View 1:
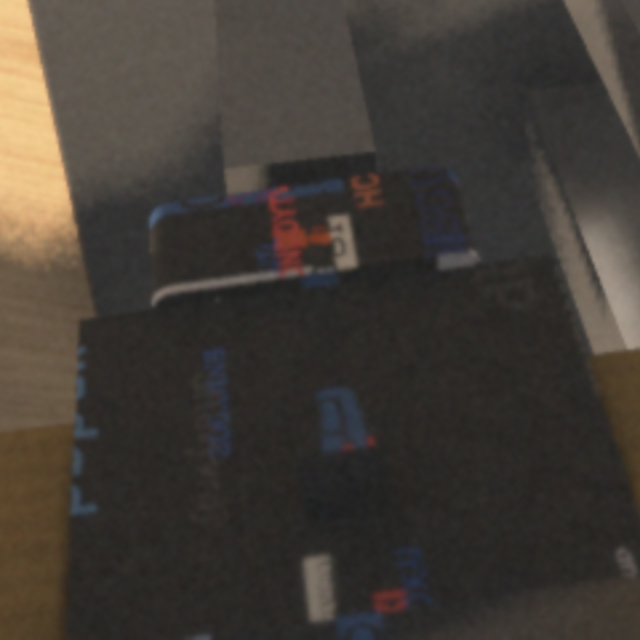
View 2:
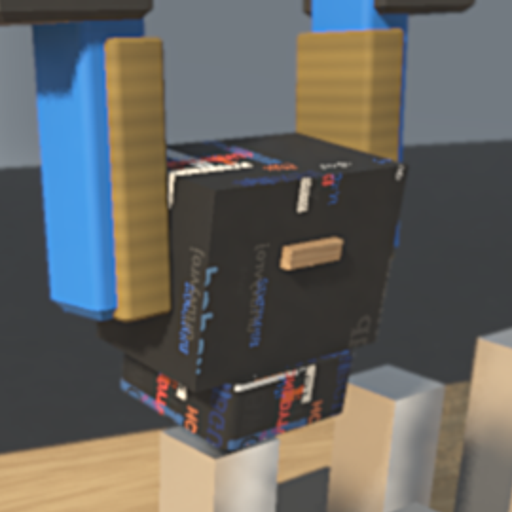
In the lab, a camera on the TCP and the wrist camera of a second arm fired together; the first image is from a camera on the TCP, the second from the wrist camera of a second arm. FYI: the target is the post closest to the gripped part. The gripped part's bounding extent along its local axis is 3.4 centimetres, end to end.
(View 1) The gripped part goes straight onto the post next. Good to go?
No. Swing the gripped part's rear end 5.4° toward the camera, pivoting on its leading end. Move the gripped part 2.1 mm toward the camera. Then guide it straight on.

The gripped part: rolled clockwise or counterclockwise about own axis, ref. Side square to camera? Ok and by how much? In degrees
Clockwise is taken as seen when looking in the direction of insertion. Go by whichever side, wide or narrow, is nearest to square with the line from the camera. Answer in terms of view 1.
Clockwise, 0.4°

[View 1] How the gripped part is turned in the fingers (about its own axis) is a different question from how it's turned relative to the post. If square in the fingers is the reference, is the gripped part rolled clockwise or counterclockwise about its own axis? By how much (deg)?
Clockwise, 0.1°
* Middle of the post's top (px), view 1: (305, 219)
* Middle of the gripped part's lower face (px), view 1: (315, 287)
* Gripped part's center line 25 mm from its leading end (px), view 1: (355, 568)
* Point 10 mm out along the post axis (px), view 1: (316, 301)
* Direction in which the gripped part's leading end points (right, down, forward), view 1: [-0.09, -0.59, 0.80]
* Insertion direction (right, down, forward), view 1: [-0.08, -0.52, 0.85]
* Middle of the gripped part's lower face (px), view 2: (231, 400)
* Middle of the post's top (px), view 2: (219, 435)
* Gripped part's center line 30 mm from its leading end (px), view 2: (256, 191)
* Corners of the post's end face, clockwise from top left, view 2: (160, 431), (223, 413), (279, 438), (215, 459)
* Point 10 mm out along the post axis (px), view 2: (222, 371)
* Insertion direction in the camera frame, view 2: [-0.01, 0.91, 0.41]
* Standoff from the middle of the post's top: 6.2 mm
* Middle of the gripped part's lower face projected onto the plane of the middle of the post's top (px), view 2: (229, 439)
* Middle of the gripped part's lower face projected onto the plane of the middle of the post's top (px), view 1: (309, 238)
